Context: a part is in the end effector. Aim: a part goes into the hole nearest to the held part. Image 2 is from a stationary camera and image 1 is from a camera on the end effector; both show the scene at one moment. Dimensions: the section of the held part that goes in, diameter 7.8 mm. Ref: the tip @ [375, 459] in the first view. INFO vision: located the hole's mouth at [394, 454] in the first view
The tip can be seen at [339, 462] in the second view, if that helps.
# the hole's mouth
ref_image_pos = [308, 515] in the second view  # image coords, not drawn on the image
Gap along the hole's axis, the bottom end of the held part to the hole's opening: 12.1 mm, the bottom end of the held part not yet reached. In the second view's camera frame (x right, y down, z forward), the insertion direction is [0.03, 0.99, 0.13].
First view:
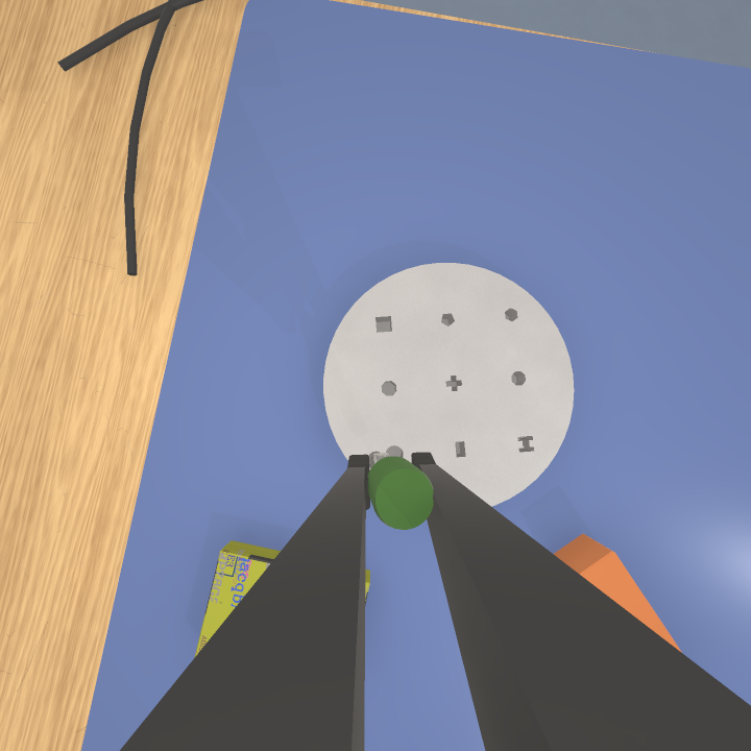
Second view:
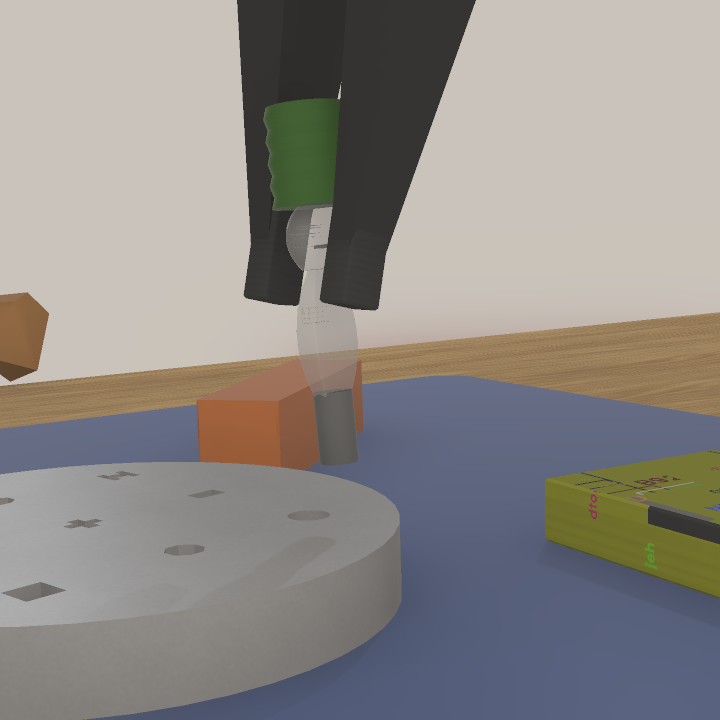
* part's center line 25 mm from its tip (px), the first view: [382, 469]
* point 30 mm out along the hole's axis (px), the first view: [399, 464]
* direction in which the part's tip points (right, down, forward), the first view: [-0.11, 0.09, 0.99]
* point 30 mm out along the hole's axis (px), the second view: [303, 370]
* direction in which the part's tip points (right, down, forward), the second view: [0.10, 0.99, 0.06]
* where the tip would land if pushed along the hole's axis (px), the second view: [341, 522]
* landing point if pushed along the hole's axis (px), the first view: [375, 456]
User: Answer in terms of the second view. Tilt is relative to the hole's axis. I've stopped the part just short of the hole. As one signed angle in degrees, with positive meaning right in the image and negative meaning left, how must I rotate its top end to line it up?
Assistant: 3.6°
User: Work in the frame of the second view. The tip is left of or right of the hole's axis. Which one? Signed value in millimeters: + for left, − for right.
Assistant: -6.6
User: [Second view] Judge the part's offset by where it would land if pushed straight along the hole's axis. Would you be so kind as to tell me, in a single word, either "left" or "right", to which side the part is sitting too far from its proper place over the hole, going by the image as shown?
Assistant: right
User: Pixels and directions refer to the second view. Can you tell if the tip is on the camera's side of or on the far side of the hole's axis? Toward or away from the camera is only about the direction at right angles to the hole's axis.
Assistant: camera's side
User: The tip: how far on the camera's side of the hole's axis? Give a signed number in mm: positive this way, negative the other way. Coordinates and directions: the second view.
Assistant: +6.5
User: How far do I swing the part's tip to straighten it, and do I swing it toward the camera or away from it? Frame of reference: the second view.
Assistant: 4.1°, away from the camera
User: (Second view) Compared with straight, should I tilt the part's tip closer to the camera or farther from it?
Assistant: Farther from the camera.
